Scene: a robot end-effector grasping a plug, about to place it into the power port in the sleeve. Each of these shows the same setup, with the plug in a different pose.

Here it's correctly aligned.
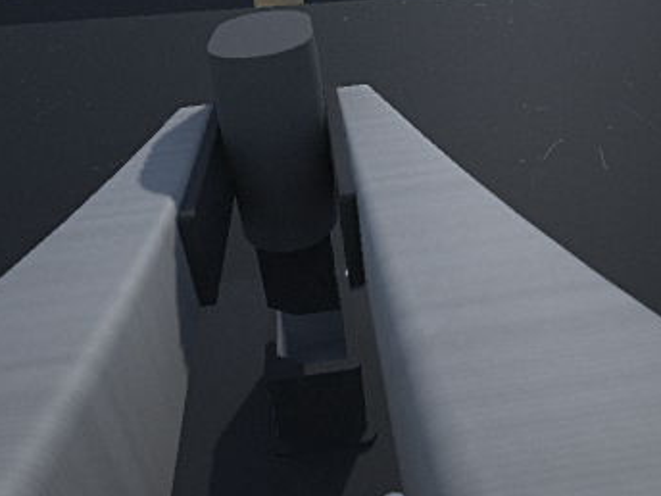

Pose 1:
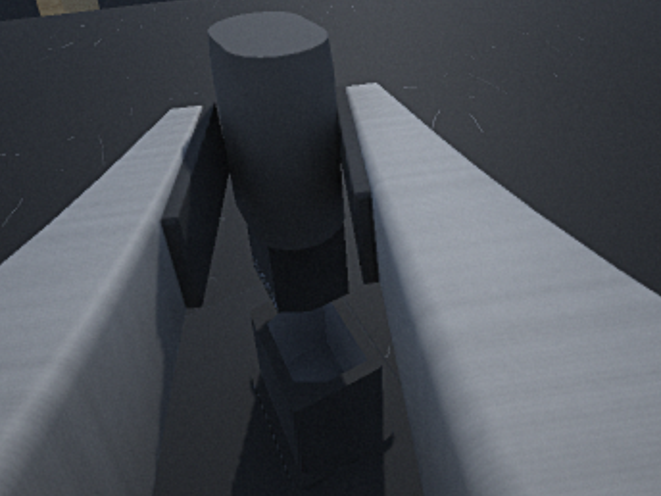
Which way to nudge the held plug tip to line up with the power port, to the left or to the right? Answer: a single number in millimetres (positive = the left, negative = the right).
-1.7
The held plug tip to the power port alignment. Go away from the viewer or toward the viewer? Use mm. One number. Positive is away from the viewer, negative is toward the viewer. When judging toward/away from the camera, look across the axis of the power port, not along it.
-6.8
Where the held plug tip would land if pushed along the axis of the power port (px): (300,307)
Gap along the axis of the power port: 8.6 mm

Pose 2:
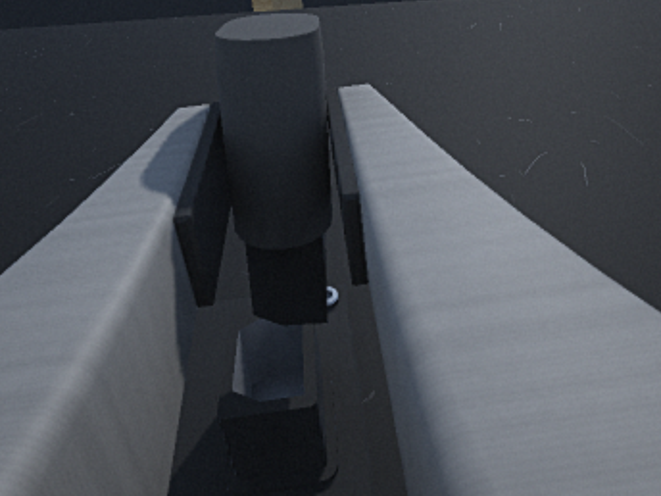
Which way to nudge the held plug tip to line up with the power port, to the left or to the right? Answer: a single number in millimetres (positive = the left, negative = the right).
6.6
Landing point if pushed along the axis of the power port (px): (302,345)
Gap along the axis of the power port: 14.7 mm

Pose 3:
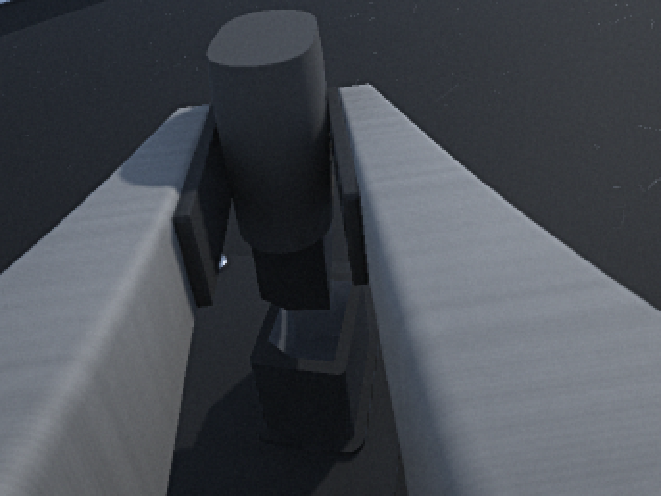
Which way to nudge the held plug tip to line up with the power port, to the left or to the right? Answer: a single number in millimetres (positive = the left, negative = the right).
-0.8
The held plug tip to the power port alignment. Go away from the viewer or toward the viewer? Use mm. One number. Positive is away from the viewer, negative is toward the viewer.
-3.7
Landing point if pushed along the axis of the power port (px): (304,301)
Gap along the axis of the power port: 7.9 mm

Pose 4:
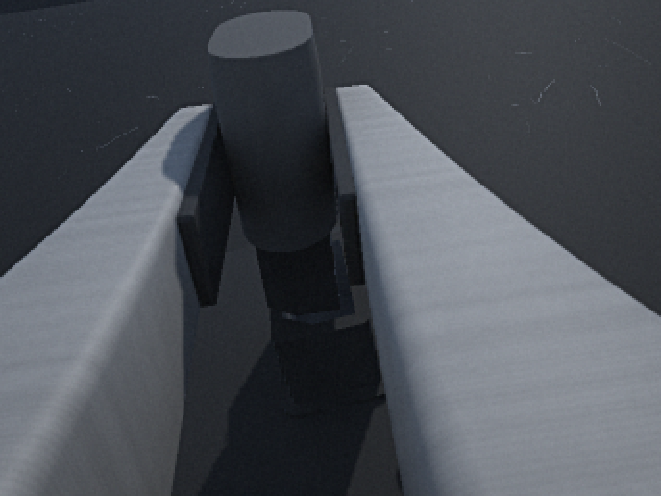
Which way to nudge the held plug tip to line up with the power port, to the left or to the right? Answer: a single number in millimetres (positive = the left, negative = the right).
-1.9
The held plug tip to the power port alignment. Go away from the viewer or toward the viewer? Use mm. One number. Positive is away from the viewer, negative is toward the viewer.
0.1
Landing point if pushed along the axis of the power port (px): (304,284)
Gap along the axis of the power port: 2.1 mm
